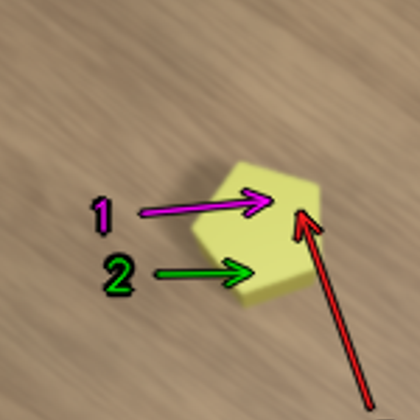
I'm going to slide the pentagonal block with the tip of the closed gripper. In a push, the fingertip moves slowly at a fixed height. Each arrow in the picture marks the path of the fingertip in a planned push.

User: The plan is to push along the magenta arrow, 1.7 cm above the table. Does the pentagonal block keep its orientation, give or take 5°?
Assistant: No
